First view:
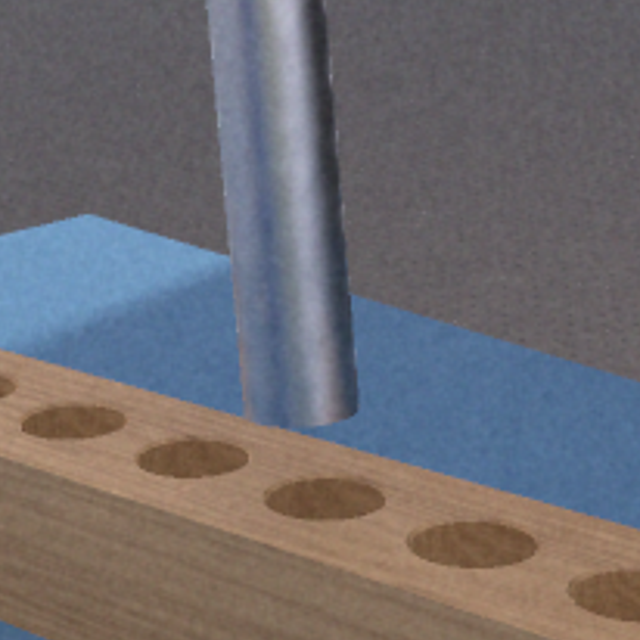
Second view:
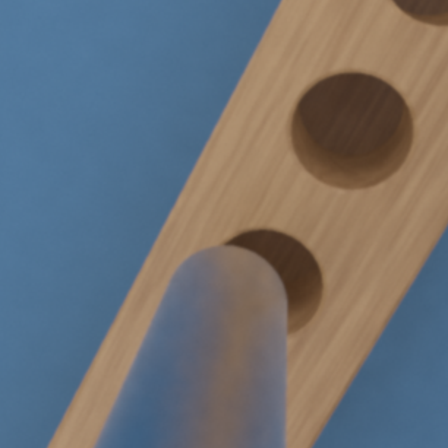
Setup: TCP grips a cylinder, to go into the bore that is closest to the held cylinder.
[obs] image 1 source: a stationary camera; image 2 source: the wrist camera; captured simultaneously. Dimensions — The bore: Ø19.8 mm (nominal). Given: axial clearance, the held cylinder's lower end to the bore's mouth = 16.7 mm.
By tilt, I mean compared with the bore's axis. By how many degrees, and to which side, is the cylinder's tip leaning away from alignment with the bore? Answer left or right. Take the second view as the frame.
2 degrees, left
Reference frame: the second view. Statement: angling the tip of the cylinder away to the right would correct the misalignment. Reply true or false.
true
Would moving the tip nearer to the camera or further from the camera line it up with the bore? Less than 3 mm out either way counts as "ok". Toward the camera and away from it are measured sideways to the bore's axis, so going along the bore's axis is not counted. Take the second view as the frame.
ok
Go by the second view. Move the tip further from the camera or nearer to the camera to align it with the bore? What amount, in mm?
Further, 0.8 mm
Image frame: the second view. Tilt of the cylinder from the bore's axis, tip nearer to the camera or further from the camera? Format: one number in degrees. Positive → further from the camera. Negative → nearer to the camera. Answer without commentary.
4
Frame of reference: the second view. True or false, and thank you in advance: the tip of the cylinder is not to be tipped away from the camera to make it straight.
True
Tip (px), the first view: (301, 411)
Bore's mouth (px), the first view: (325, 496)
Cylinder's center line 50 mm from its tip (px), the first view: (275, 114)
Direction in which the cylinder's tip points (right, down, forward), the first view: [0.10, 0.99, 0.13]
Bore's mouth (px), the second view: (264, 285)
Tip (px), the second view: (225, 304)
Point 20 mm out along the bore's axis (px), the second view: (254, 327)
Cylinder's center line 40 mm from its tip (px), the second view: (204, 401)
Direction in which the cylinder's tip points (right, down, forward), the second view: [0.16, -0.12, 0.98]
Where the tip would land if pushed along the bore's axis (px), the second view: (237, 272)
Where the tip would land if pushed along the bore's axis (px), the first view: (306, 506)
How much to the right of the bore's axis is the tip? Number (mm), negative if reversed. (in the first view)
-3.3
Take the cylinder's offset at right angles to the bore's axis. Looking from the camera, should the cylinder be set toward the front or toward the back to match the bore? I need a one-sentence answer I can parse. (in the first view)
It should be set toward the back.
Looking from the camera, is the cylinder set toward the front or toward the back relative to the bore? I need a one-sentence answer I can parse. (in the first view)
It is set toward the front.
